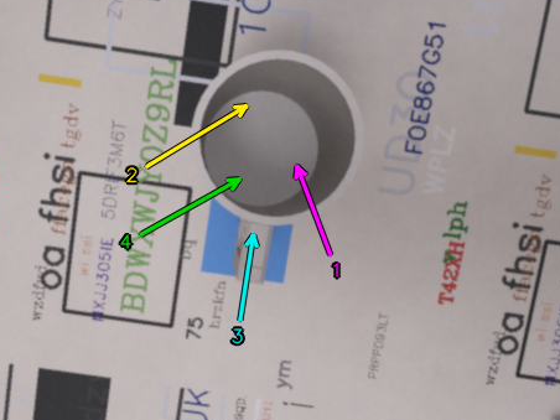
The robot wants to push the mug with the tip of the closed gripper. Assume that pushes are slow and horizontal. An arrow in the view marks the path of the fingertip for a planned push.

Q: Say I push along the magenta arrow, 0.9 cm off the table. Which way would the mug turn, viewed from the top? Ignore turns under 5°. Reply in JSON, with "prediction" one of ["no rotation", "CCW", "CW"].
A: {"prediction": "CCW"}
